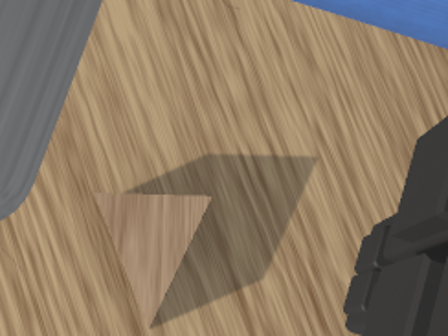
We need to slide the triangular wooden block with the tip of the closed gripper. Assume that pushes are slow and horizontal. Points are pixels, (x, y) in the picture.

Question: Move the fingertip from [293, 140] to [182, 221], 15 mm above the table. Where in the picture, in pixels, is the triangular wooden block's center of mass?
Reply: [151, 242]

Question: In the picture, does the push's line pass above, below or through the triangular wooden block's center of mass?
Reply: Through it

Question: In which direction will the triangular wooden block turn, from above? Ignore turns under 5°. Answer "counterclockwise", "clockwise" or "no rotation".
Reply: no rotation
